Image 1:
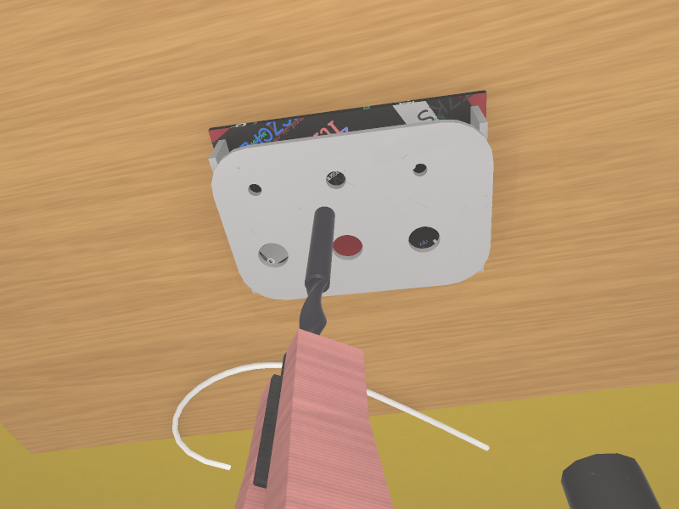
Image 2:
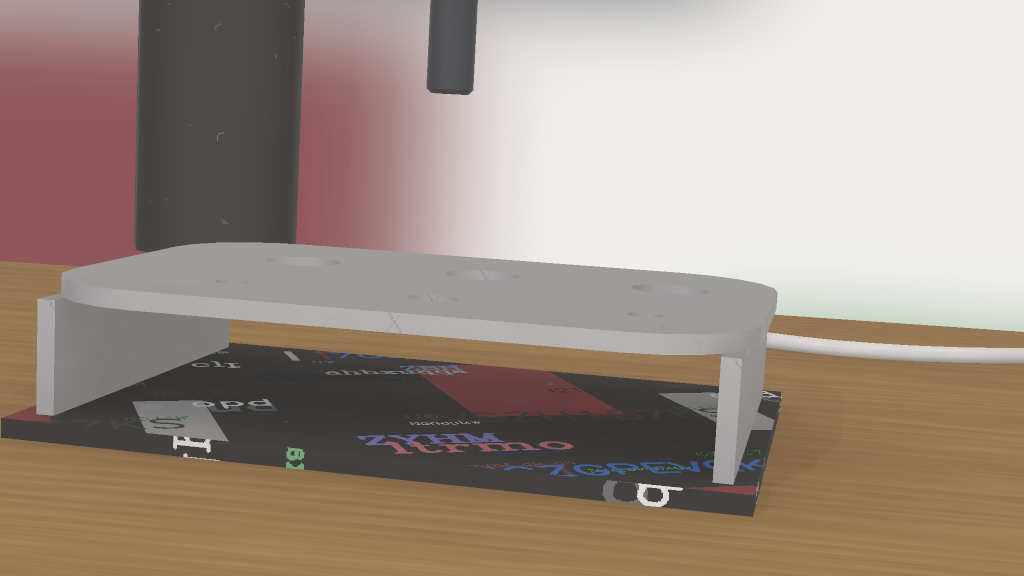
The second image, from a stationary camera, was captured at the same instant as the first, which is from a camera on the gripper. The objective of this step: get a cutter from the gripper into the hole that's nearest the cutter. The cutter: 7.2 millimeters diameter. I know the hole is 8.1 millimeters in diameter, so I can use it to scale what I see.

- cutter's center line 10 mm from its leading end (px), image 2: (452, 27)
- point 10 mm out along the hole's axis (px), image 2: (436, 235)
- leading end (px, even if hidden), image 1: (324, 214)
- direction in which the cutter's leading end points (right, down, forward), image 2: [-0.05, 0.99, 0.13]
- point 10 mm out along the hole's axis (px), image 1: (335, 192)
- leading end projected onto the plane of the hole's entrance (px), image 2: (440, 302)

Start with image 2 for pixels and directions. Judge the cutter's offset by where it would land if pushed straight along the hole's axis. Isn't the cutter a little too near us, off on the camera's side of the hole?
Yes

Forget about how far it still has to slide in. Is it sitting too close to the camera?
Yes
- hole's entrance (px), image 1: (335, 180)
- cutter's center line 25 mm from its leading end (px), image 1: (320, 256)
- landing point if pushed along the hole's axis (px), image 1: (329, 172)
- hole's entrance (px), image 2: (433, 298)
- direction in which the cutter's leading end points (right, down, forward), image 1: [0.04, -0.58, 0.81]
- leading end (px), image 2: (449, 93)
